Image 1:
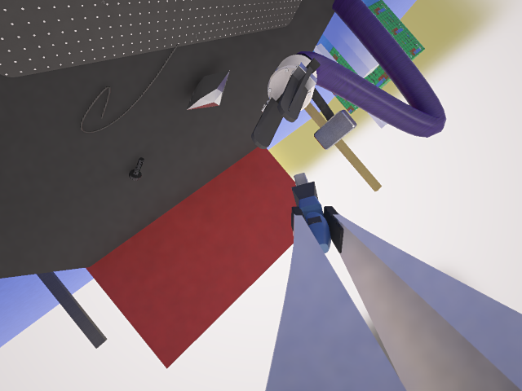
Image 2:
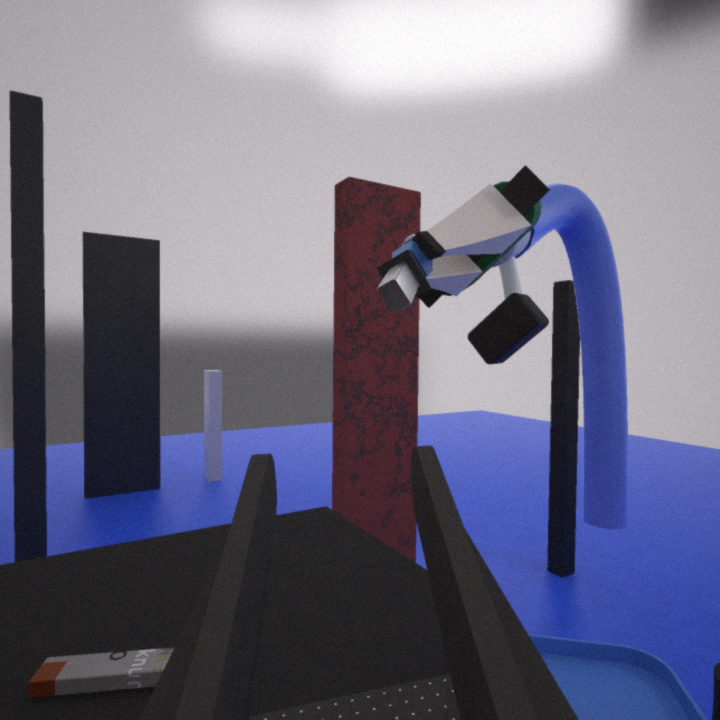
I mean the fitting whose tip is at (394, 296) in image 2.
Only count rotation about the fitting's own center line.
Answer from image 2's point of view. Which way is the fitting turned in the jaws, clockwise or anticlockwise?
clockwise

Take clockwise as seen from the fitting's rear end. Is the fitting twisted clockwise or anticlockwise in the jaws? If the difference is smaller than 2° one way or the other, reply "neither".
anticlockwise

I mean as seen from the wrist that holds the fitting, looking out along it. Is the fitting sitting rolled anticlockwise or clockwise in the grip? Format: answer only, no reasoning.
anticlockwise

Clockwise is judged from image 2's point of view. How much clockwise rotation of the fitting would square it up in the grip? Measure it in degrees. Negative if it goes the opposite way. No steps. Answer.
-17
